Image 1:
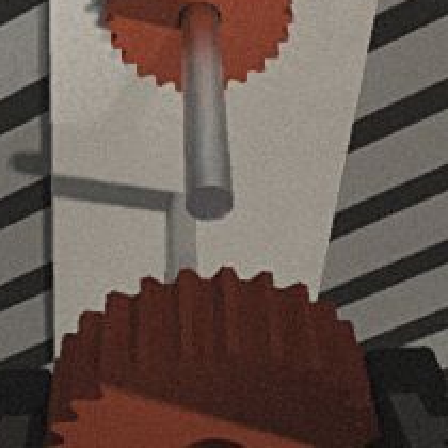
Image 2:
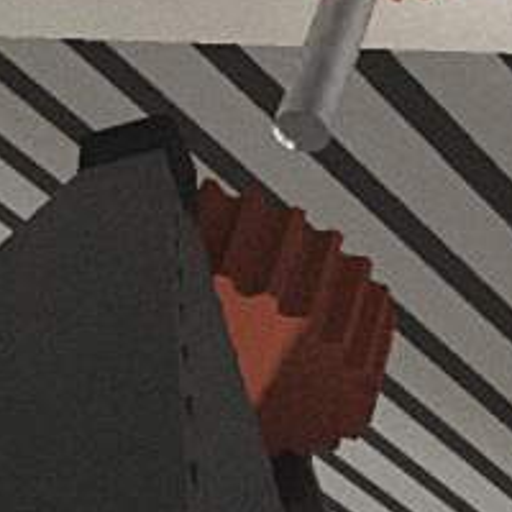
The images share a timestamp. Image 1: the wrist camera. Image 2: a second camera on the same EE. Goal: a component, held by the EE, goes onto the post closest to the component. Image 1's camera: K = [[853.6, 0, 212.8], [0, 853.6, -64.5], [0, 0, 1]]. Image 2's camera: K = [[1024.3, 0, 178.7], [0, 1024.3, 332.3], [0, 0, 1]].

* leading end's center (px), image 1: (209, 372)
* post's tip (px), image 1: (209, 203)
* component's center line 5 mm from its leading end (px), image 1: (211, 418)
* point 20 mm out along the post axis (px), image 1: (217, 344)
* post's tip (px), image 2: (301, 131)
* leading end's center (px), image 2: (230, 290)
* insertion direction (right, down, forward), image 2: [0.32, -0.81, 0.49]
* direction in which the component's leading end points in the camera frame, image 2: [0.32, -0.81, 0.49]
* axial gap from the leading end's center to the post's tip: 22.5 mm
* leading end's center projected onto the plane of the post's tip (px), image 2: (291, 125)
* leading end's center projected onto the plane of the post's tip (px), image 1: (202, 209)

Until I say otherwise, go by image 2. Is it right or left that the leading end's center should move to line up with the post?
right

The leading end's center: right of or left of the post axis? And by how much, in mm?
1.3 mm left

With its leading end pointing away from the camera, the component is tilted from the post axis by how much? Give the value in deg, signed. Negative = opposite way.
0

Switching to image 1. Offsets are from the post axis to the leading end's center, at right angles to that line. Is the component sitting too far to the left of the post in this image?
Yes

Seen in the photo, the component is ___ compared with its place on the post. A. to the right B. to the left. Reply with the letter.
B
